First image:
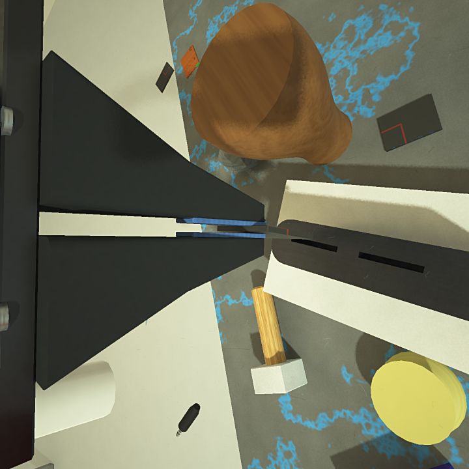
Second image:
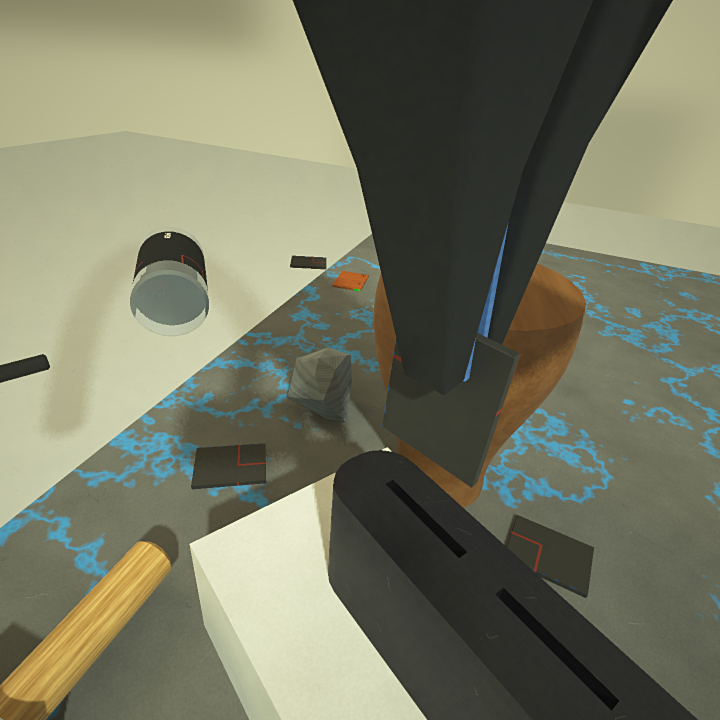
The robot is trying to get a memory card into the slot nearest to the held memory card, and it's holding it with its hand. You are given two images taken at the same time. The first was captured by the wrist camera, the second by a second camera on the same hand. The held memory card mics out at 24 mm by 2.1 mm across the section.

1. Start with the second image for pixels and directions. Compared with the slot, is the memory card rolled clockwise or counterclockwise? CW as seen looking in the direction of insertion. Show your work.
Across its leading end, its midline runs from (385, 424) to (474, 485)
Matched to the slot, that would run from (391, 421) to (468, 490)
So it's rolled about 10° counterclockwise
=> counterclockwise
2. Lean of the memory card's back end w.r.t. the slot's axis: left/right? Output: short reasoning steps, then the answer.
Leading end at (427, 453)
10 mm back along its center line: (435, 418)
If it were straight, that would be at (434, 417)
The difference has a component of 1.4 px right
At about 4.97 px/mm, that's 1.4 / 4.97 = 0.3 mm
Its back end leans asin(0.3 / 10) = 2° that way, so its leading end points left
=> right
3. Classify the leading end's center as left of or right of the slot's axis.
left
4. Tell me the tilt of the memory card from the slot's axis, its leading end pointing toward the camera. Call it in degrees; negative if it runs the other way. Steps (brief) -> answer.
Leading end at (427, 453)
10 mm back along its center line: (435, 418)
If it were straight, that would be at (434, 417)
The difference has a component of 0.8 px toward the camera
At about 3.04 px/mm, that's 0.8 / 3.04 = 0.3 mm
Its back end leans asin(0.3 / 10) = 2° that way, so its leading end points away from the camera
=> -2
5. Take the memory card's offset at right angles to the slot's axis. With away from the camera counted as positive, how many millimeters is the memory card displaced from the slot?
3.1 mm
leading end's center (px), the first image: (288, 236)
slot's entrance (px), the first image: (313, 243)
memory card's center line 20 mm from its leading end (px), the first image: (260, 231)
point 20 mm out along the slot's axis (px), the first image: (288, 239)
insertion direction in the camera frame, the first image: [0.68, 0.11, 0.72]
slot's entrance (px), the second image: (423, 515)
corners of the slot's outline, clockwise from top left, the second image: (385, 484), (393, 479), (467, 552), (459, 558)
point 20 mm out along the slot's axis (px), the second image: (437, 450)
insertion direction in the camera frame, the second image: [-0.08, 0.84, 0.54]
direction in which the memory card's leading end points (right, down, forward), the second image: [-0.10, 0.82, 0.56]
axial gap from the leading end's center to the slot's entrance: 15.8 mm
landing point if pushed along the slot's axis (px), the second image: (417, 503)
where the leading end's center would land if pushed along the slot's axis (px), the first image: (307, 239)
